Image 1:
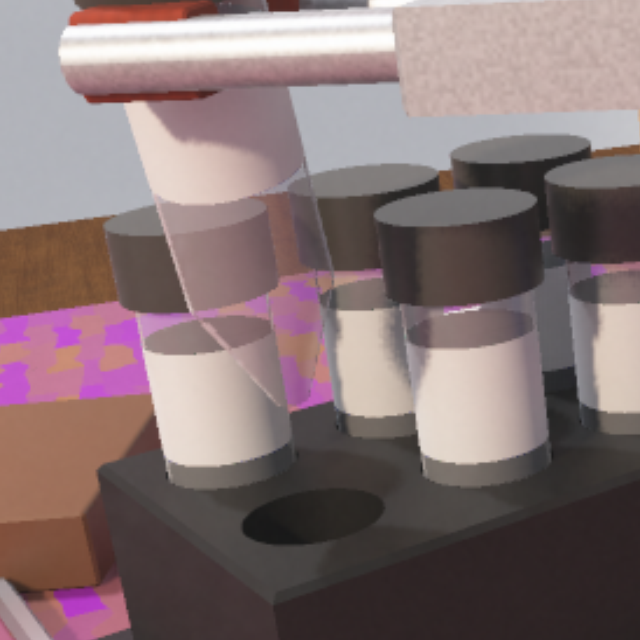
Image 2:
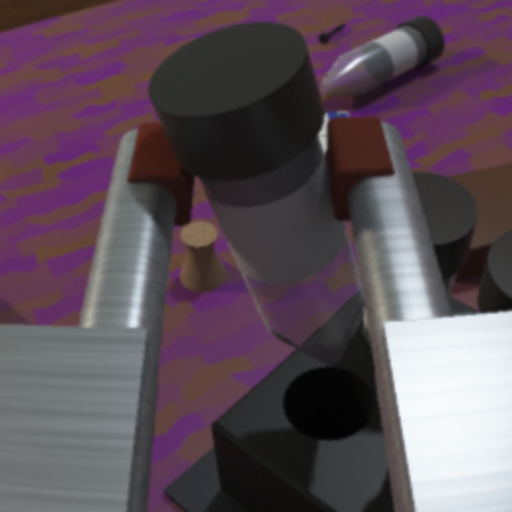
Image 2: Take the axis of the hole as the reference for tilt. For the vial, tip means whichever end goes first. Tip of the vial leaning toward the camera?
No
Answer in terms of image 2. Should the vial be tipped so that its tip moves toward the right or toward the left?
Its tip should move toward the left.
